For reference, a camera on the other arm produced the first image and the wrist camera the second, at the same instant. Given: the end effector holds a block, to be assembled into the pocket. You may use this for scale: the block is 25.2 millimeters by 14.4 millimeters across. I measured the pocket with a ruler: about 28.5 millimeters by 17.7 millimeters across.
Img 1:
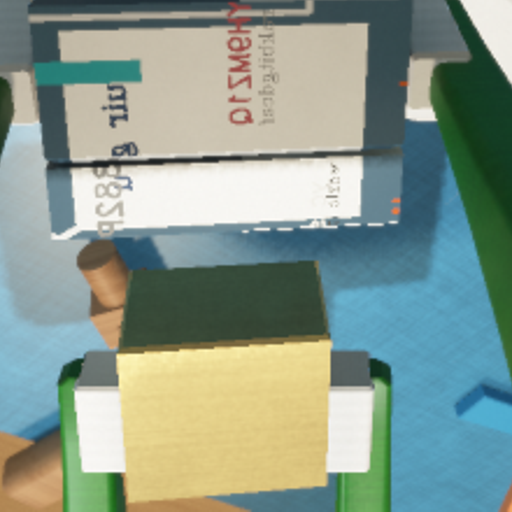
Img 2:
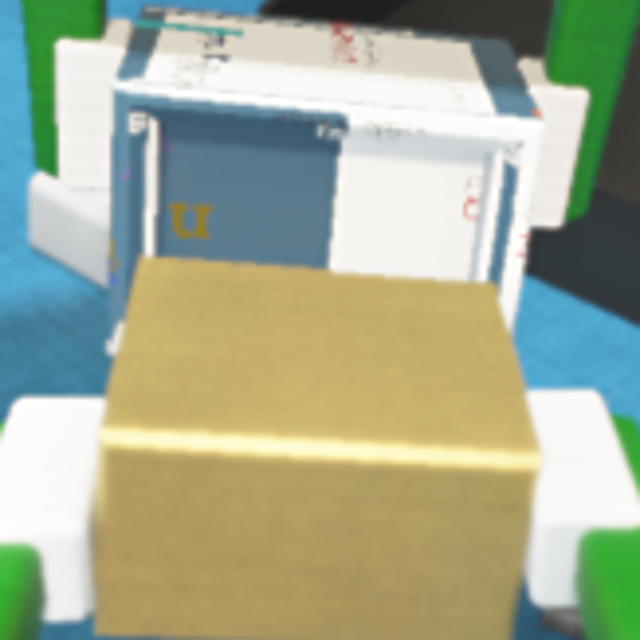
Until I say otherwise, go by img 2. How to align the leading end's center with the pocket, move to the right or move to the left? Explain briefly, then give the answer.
Leading end at [313, 354], pocket at [321, 243]
Gap along the axis ≈ 19.9 mm
Pushed straight in, it lands at [311, 247]
Its miss has a component of 9.2 px to the left
Scale that way ≈ 11.72 px/mm
Offset = 9.2 / 11.72 = 0.8 mm
Final answer: right

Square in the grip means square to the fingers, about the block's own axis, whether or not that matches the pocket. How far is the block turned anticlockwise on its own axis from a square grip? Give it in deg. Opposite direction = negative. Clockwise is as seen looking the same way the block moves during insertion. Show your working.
Across its leading end, its midline runs from [146, 343] to [475, 365]
Square in the fingers, that would run from [146, 356] to [476, 353]
So it's rolled about 5° clockwise
Final answer: -5

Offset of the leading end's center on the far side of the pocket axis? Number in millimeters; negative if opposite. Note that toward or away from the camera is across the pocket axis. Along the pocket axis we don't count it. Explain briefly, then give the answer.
Img 2: leading end at [313, 354], pocket at [321, 243]
Img 1: leading end at [224, 300], pocket at [228, 166]
Let g be the gap along the axis, d the offset away from img 2's camera, and s the offset to the right in img 2
s ≈ -0.8 mm
In img 2 it looks 8.2 mm out along the axis: 0.39 g + 0.92 d + 0.01 s = 8.2
In img 1 it looks 16.4 mm out along the axis: 0.84 g - 0.55 d + 0.05 s = 16.4
Solving: g = 19.9 mm, d = 0.5 mm
Final answer: 0.5
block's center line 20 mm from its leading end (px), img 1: [227, 420]
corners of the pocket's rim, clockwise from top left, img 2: [154, 130], [499, 160], [471, 345], [148, 323]
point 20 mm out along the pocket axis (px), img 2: [323, 350]
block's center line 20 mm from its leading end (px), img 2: [315, 505]
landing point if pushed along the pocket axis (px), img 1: [222, 164]

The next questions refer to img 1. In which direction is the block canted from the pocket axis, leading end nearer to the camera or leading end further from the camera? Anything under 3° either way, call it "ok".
ok
